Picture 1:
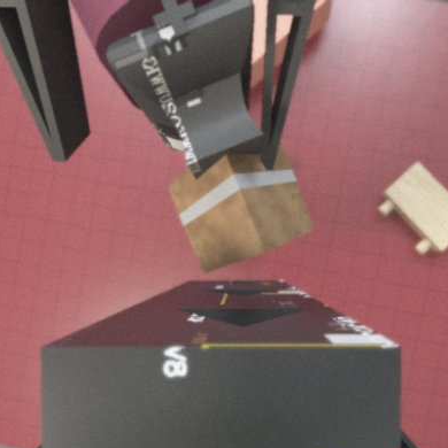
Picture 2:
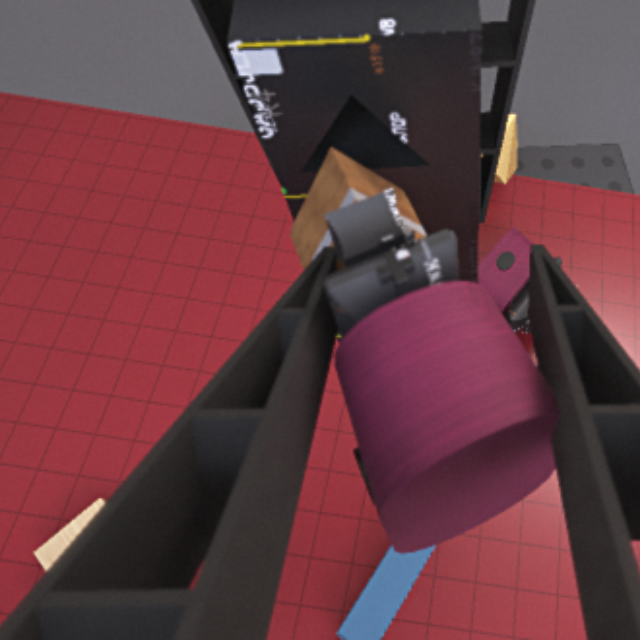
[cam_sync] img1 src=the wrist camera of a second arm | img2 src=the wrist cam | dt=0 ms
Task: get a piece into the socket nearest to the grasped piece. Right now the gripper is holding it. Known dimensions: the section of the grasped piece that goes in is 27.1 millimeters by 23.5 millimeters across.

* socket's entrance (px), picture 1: (242, 313)
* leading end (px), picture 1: (260, 252)
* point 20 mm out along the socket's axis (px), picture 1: (242, 220)
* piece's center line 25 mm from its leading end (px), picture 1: (215, 139)
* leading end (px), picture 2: (341, 189)
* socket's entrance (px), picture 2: (361, 146)
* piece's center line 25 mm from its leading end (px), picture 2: (383, 282)
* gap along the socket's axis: 13.2 mm
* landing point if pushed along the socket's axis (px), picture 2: (343, 141)
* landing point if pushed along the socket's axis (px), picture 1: (260, 315)
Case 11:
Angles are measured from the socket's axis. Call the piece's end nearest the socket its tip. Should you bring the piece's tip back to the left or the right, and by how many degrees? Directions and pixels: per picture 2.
The right, 21°
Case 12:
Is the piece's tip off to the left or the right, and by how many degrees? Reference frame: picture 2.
The left, 21°
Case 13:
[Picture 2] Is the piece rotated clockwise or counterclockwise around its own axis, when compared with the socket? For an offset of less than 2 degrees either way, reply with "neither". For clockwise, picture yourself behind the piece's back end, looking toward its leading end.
neither
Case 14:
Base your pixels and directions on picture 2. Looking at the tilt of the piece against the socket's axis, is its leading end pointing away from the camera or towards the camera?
away
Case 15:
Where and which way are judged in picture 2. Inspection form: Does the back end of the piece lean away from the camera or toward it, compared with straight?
The back end leans 4° toward the camera.
